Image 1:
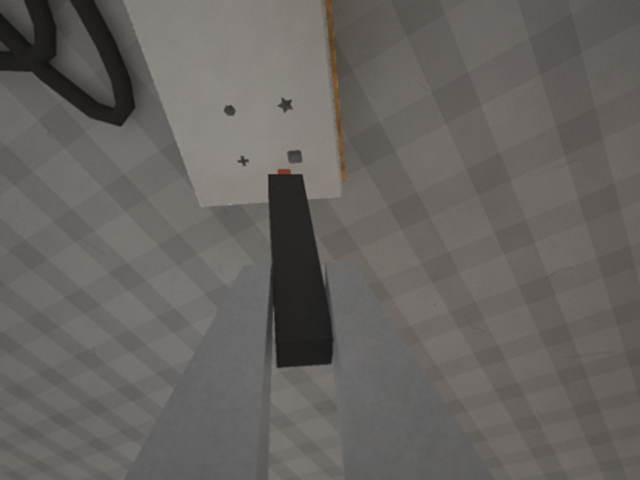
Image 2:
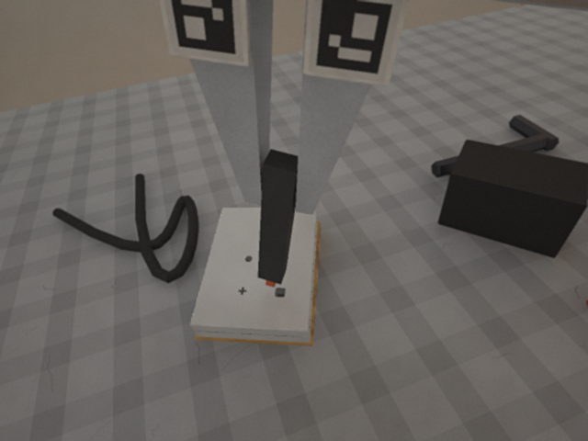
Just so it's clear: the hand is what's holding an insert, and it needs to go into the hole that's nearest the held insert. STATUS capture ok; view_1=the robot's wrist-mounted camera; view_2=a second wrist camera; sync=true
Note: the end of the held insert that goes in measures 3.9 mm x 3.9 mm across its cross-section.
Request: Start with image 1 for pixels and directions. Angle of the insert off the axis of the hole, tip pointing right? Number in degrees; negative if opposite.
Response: -9

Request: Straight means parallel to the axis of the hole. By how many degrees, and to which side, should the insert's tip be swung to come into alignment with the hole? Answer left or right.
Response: 9 degrees, right

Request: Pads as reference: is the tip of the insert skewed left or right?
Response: left

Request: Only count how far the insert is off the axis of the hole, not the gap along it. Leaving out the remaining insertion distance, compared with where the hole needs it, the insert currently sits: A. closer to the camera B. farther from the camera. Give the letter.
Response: B

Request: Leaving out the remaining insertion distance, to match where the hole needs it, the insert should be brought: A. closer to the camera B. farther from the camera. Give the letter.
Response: A

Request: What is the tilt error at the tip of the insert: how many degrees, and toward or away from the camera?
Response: 6° away from the camera

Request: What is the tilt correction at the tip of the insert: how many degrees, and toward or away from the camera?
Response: 6° toward the camera
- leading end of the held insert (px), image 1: (283, 174)
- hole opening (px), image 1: (294, 156)
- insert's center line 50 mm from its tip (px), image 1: (298, 297)
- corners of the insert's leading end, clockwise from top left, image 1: (277, 168), (290, 168), (290, 180), (277, 180)
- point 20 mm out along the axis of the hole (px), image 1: (287, 193)
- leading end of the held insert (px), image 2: (271, 282)
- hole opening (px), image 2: (280, 292)
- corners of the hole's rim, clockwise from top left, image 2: (275, 287), (285, 287), (284, 297), (274, 296)
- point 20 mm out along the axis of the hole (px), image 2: (273, 266)
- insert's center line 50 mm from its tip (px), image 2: (279, 194)
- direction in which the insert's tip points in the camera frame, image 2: [-0.10, 0.65, 0.75]
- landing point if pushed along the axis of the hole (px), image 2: (274, 293)
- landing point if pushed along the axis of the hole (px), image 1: (287, 159)

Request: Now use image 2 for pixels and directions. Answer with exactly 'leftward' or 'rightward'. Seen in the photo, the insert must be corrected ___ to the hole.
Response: rightward

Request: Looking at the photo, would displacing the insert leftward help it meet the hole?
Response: No
